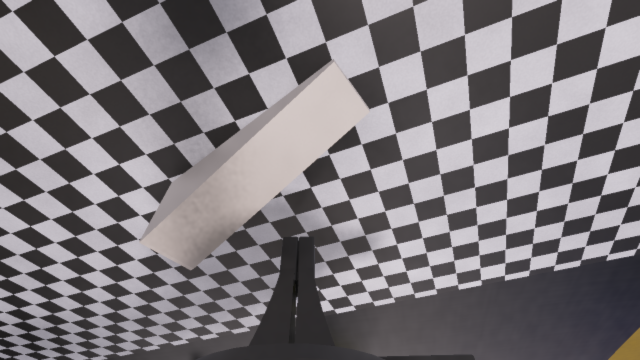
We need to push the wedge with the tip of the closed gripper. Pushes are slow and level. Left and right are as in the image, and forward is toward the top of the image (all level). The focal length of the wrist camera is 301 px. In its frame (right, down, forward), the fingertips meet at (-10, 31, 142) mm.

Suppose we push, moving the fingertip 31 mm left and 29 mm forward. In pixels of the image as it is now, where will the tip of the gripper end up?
(219, 201)

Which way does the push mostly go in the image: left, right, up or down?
left

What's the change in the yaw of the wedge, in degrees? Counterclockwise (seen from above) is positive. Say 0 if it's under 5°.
-22

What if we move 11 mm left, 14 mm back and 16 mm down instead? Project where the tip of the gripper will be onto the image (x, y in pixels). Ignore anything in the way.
(280, 238)

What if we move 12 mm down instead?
(300, 225)
